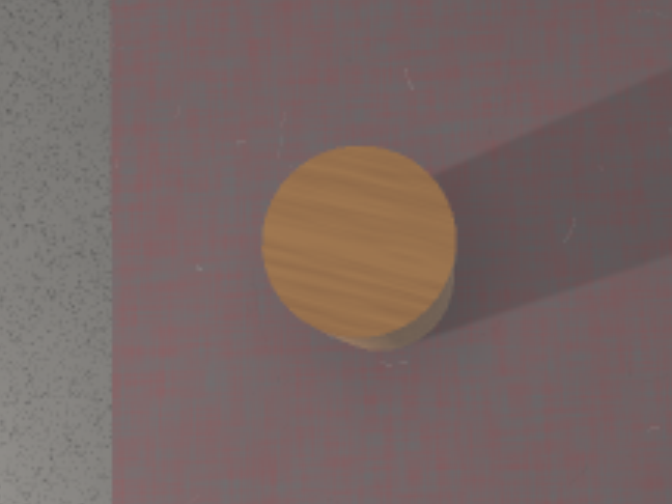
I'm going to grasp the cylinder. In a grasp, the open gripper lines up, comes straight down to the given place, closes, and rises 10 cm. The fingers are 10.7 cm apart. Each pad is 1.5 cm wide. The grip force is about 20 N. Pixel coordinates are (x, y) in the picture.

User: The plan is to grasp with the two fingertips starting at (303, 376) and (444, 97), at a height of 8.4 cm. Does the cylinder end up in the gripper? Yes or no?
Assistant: Yes
